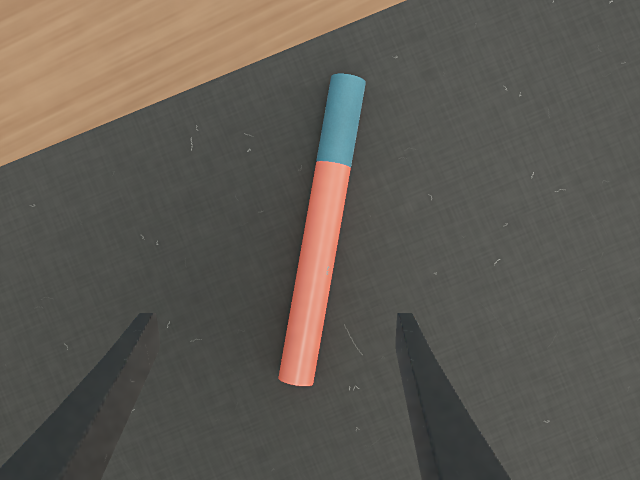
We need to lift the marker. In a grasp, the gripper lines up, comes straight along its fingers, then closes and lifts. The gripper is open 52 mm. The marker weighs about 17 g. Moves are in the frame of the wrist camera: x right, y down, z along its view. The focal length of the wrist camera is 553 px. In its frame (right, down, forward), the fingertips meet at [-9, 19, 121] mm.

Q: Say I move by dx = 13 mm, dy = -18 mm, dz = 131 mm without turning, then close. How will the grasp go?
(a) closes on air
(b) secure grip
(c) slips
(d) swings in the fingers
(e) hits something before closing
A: b

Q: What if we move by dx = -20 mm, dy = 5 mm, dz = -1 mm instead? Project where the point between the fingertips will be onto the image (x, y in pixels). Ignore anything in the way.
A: [185, 352]

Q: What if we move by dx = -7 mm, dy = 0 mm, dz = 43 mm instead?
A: [264, 305]

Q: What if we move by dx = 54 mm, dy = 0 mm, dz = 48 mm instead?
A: [464, 303]

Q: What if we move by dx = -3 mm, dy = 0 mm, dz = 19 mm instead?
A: [269, 316]
